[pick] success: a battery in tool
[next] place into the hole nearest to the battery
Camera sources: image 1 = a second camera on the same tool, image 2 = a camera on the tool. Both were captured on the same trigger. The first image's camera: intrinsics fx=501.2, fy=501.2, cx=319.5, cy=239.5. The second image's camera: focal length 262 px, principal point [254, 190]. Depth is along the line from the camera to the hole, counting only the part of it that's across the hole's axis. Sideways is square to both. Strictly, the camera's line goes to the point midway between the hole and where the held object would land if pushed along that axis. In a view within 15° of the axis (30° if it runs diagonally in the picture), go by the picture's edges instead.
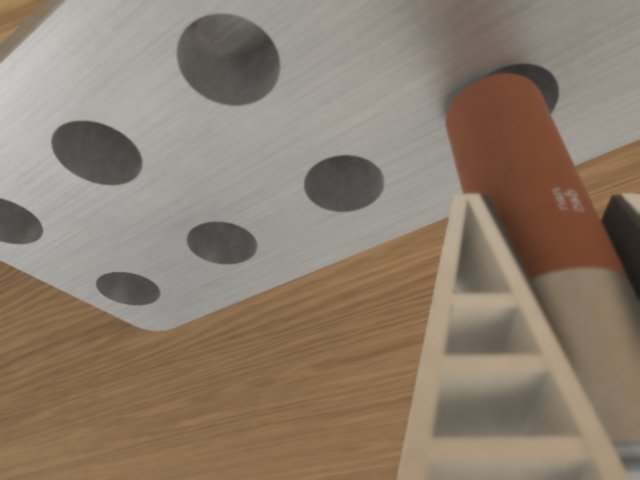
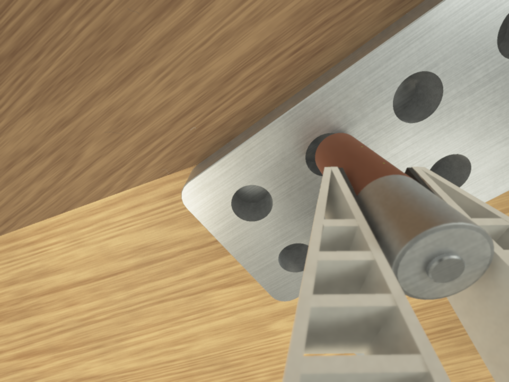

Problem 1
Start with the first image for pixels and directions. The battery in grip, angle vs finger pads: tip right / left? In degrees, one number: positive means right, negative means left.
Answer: 0
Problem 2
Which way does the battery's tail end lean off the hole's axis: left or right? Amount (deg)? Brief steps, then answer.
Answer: Tip at [492, 113]
50 mm back along its center line: [575, 347]
If it were straight, that would be at [572, 347]
The difference has a component of 3.0 px right
At about 8.09 px/mm, that's 3.0 / 8.09 = 0.4 mm
Its tail end leans asin(0.4 / 50) = 0° that way
So: 0°
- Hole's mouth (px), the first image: [508, 105]
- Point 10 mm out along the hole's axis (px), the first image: [521, 139]
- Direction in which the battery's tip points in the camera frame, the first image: [-0.01, -0.79, 0.62]
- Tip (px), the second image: [337, 154]
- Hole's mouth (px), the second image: [327, 155]
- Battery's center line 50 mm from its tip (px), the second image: [400, 221]
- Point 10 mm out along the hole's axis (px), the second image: [335, 163]
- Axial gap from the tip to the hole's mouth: 1.4 mm
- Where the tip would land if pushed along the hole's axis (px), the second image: [336, 153]
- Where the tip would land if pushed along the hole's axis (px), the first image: [490, 108]
